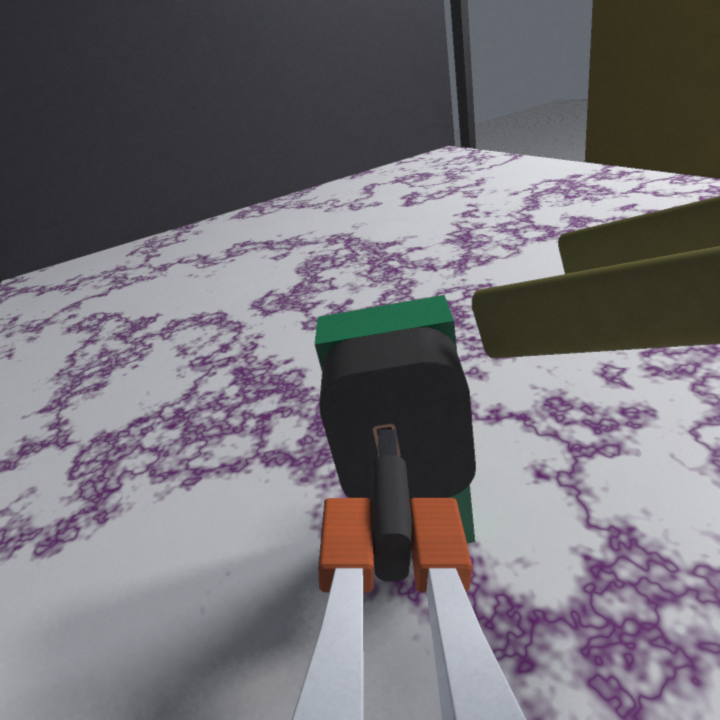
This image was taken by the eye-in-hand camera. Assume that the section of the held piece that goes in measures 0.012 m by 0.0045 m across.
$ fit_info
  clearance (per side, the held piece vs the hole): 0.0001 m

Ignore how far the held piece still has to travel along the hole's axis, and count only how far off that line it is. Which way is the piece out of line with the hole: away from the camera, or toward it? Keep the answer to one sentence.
It is out of line toward the camera.
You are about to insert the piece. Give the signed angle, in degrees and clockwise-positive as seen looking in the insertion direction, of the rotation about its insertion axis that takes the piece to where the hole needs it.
-10°
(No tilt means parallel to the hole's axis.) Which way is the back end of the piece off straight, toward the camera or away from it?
Toward the camera, by 6°.
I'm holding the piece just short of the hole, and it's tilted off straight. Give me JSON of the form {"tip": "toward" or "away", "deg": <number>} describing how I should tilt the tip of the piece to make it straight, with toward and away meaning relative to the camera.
{"tip": "toward", "deg": 6}
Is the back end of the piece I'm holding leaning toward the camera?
Yes.
